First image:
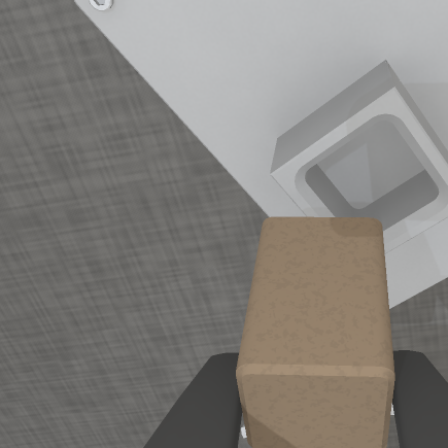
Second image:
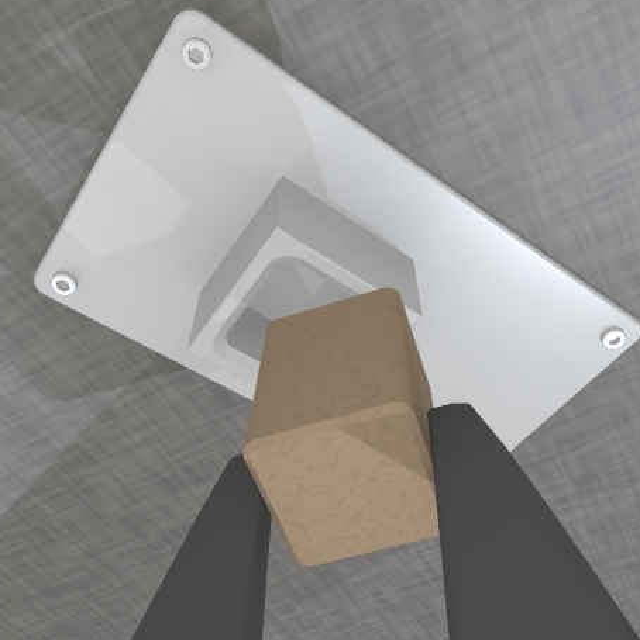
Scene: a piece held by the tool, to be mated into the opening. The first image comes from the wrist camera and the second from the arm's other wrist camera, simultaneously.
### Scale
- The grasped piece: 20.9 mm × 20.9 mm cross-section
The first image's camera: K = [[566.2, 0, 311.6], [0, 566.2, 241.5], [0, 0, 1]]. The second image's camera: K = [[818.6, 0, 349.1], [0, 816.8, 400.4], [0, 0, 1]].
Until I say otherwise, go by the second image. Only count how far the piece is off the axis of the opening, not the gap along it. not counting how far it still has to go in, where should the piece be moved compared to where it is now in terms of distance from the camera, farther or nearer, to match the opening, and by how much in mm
farther, 8.2 mm
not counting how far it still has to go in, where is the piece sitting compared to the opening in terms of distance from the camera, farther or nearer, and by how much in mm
nearer, 8.2 mm
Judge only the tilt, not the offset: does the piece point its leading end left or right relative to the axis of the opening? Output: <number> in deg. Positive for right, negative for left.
2
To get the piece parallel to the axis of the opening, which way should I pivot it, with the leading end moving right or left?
left
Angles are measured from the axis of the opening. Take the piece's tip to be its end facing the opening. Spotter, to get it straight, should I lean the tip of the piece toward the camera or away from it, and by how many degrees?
Toward the camera, 8°
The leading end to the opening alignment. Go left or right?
left
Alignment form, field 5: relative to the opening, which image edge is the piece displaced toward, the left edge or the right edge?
Right edge
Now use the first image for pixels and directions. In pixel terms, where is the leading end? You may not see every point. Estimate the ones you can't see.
(322, 259)
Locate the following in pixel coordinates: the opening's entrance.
(372, 189)
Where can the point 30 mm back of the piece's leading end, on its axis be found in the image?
(316, 397)
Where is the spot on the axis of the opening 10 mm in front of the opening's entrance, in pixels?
(376, 213)
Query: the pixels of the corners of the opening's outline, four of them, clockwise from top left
(299, 179), (388, 118), (445, 199), (359, 250)
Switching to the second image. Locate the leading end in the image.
(350, 359)
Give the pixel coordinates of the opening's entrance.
(303, 335)
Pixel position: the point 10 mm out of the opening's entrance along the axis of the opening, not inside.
(301, 369)
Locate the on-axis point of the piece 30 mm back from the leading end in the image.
(350, 478)
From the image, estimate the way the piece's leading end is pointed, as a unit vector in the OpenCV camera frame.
[0.00, -0.53, 0.85]
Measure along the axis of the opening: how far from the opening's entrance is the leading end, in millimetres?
18.2 mm
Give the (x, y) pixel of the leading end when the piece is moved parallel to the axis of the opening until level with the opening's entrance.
(348, 296)
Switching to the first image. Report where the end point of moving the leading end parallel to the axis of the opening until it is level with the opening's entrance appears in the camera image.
(323, 211)
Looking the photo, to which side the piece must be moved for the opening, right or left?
Right
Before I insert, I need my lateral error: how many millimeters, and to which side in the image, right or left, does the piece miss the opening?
10.5 mm, left
